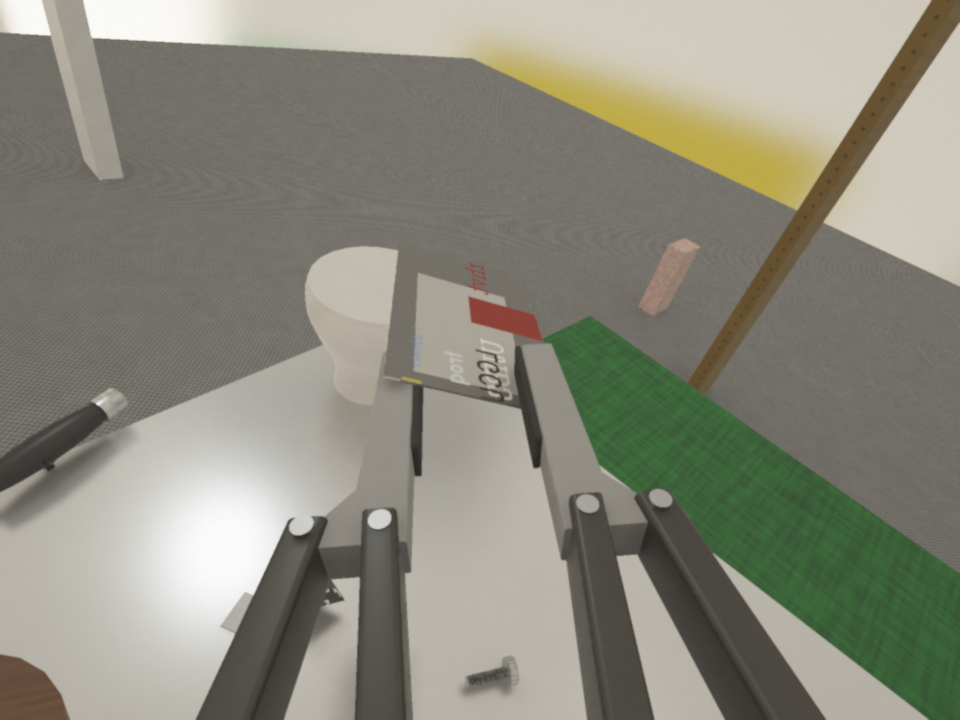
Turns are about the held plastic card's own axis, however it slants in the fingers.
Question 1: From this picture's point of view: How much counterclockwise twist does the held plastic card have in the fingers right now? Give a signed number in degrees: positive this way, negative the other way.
-21
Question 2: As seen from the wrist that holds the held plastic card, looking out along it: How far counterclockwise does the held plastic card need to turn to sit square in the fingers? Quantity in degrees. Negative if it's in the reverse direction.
21
